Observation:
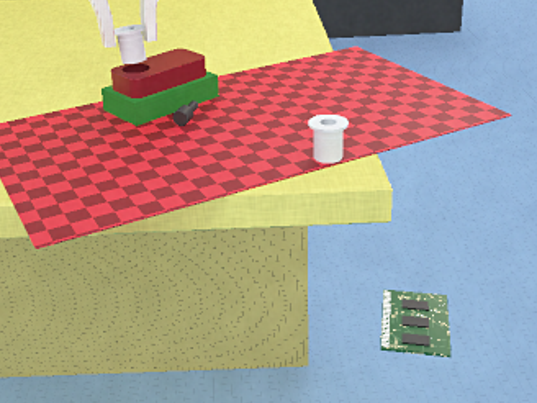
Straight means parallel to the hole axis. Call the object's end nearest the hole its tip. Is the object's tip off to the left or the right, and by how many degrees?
The right, 5°
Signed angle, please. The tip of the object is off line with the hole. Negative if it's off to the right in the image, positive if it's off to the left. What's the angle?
-5°
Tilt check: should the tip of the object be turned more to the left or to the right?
left
